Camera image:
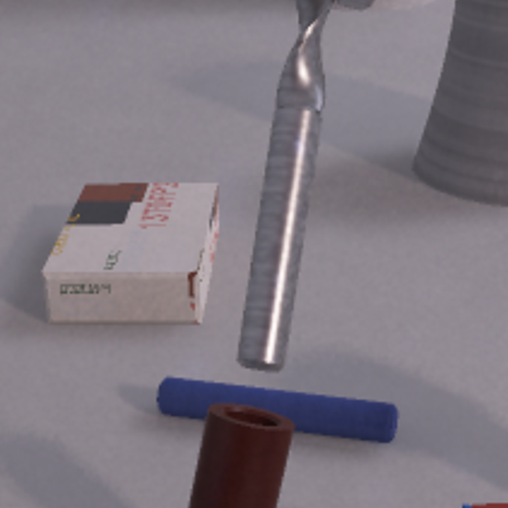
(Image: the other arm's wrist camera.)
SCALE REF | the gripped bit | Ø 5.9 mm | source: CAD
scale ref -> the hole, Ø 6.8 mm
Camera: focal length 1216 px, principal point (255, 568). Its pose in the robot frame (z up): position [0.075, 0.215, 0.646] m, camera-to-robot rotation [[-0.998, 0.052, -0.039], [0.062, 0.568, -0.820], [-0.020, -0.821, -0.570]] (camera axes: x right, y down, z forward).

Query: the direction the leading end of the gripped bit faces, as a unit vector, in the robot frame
[0.20, 0.51, -0.84]

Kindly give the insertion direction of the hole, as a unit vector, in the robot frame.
[0.24, 0.23, -0.94]

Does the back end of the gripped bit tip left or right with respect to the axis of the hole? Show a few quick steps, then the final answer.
Leading end at (259, 368)
30 mm back along its center line: (297, 120)
If it were straight, that would be at (314, 111)
The difference has a component of 15.2 px left
At about 8.56 px/mm, that's 15.2 / 8.56 = 1.8 mm
Its back end leans asin(1.8 / 30) = 3° that way, so its leading end points right
=> Left

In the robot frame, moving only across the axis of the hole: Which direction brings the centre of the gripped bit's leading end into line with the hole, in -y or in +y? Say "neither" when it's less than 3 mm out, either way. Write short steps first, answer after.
Move right ≈ 0.3 mm, along [-0.97, 0.15, -0.21]
Move away from the camera ≈ 2.0 mm, along [-0.10, -0.96, -0.26]
y: 0.3 × 0.15 + 2.0 × -0.96 = -1.9 mm
=> neither

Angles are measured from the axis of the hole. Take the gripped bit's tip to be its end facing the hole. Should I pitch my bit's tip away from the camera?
Yes.

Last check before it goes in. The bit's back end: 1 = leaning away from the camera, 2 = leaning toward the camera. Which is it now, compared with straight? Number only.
1

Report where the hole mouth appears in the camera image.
(251, 416)

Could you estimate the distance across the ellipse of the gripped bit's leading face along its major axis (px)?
39 px

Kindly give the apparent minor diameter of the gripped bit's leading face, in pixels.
4 px

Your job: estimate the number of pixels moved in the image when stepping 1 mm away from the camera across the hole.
1.8

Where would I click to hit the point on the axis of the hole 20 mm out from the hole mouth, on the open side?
(286, 255)

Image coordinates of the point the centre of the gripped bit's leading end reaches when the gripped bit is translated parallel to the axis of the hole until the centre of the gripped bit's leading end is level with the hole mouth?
(248, 419)
